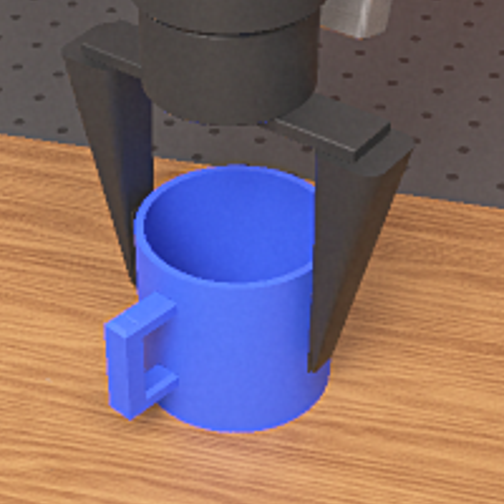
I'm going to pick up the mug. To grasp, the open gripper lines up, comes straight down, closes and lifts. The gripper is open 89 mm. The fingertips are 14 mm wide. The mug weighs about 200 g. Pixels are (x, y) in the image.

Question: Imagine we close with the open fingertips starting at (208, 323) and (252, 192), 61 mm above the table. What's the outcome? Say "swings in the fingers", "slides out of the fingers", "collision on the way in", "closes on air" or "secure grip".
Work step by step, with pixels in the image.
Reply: Way in: clear.
The fingers overlap it by 17 mm from their tips.
Width at the pads: 81 mm
Once gripped, the pads press on it head-on.
Weight: about 200 g
Center of mass: (226, 316), 4 mm horizontally from the middle of where it's gripped
The pads can hold that.
Answer: secure grip
